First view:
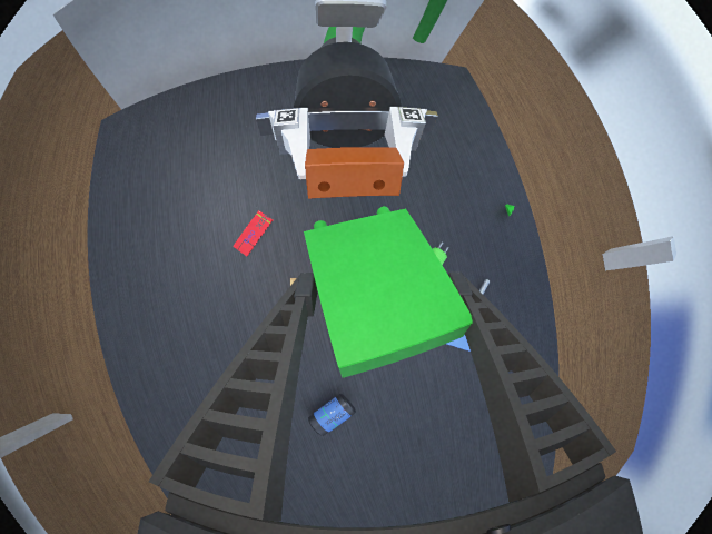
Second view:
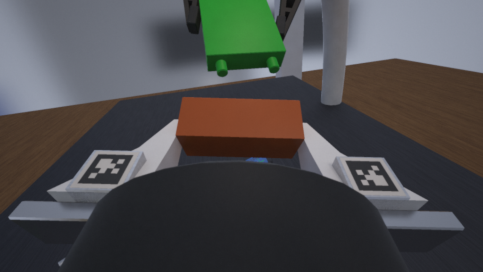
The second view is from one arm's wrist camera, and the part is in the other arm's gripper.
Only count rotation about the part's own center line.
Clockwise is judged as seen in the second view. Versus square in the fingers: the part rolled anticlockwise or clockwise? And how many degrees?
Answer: 2° clockwise
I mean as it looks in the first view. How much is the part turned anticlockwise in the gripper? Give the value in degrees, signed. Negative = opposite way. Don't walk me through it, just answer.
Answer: 2
